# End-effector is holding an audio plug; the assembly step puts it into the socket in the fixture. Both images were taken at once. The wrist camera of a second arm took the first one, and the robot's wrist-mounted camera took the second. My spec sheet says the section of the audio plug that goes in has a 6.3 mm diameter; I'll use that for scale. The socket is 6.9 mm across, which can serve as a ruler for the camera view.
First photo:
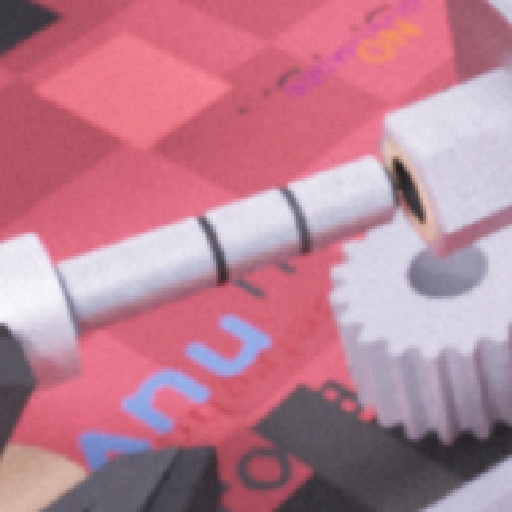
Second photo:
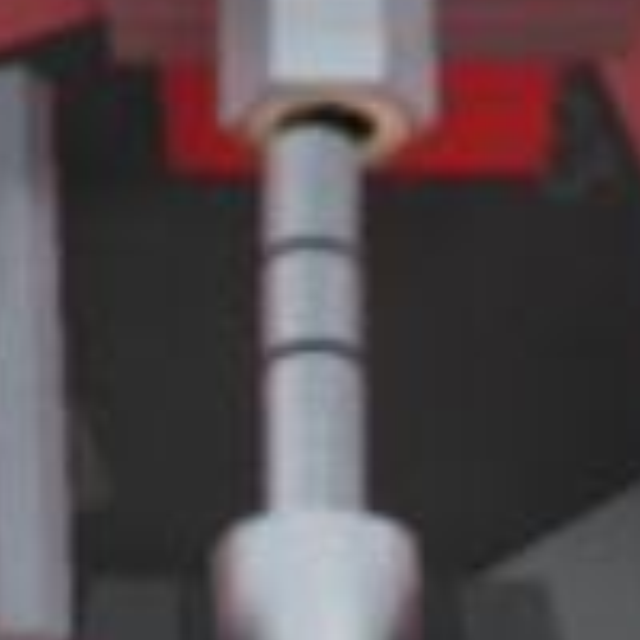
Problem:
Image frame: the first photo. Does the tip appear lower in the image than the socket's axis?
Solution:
no

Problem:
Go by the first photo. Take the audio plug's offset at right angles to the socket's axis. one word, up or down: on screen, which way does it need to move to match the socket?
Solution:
down

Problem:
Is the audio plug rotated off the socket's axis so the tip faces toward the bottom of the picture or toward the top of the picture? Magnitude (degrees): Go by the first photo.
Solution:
4.1° down

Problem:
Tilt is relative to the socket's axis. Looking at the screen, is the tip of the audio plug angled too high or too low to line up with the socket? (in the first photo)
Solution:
Too low

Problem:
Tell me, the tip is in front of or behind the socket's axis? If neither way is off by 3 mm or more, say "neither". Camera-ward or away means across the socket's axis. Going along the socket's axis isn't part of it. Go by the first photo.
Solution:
neither

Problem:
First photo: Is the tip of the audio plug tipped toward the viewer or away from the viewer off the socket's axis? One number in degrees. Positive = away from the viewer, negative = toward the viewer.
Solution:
5.1

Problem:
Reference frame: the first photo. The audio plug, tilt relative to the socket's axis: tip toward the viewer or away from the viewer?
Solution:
away
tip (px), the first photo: [389, 186]
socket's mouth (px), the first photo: [409, 190]
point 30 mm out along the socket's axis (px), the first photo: [85, 335]
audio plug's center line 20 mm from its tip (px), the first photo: [174, 263]
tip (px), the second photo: [309, 144]
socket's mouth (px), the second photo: [326, 127]
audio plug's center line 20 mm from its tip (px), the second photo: [314, 411]
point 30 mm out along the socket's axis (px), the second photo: [327, 554]
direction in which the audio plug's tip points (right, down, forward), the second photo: [-0.02, -0.93, 0.37]
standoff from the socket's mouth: 1 mm
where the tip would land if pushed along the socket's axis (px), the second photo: [309, 124]
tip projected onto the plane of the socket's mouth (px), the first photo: [403, 180]

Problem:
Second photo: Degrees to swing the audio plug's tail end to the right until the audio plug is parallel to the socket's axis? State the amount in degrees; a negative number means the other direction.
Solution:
-0.9
